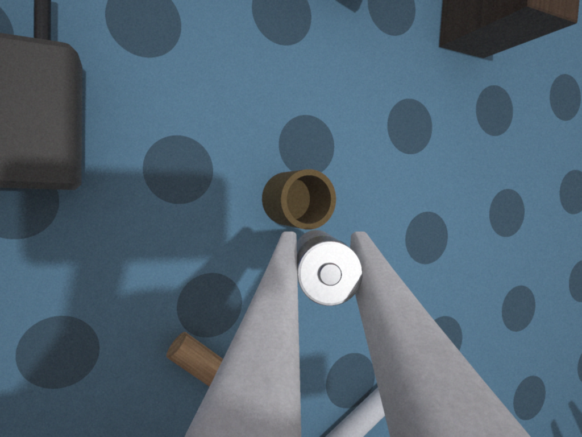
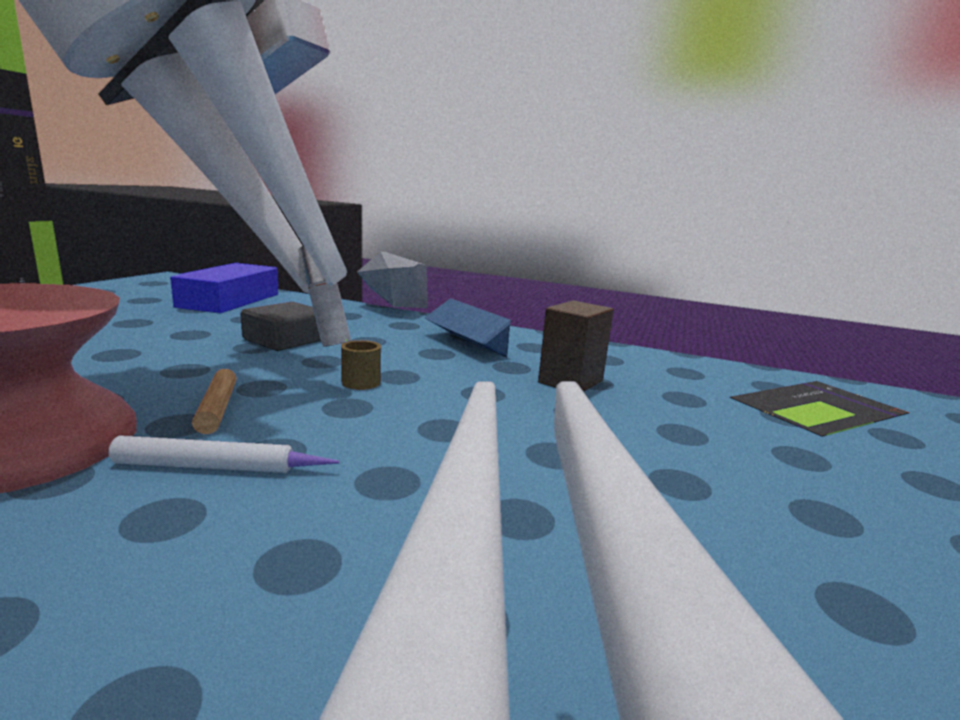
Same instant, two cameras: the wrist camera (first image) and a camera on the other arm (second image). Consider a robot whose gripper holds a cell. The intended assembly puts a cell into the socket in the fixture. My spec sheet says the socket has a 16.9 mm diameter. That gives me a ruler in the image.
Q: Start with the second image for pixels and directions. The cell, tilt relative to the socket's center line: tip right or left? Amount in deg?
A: right, 13°
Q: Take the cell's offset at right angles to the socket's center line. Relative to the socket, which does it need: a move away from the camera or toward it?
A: away
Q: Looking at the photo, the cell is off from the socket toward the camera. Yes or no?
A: Yes
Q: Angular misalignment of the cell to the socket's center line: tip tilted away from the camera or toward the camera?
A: toward
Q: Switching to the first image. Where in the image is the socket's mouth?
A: (309, 199)
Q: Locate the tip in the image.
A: (316, 250)
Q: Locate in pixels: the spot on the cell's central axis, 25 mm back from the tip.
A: (321, 259)
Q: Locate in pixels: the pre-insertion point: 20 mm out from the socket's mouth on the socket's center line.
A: (336, 200)
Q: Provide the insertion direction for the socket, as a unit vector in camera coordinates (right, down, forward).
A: [-0.37, -0.06, 0.93]
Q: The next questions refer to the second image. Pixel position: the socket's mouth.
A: (361, 345)
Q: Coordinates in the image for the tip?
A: (337, 344)
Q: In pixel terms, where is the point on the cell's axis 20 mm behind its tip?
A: (327, 305)
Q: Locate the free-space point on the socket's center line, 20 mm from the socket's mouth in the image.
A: (361, 308)
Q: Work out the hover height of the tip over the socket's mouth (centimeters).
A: 0.5 cm
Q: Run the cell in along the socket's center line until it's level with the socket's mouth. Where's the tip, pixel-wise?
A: (337, 352)
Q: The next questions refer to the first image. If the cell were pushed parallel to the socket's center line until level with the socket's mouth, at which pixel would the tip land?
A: (310, 249)
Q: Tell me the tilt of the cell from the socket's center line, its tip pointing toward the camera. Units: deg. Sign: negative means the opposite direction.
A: -22
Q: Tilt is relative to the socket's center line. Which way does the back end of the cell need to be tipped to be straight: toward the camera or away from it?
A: The back end needs to be tipped away from the camera.
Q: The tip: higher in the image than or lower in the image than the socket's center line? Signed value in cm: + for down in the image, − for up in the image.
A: 1.7
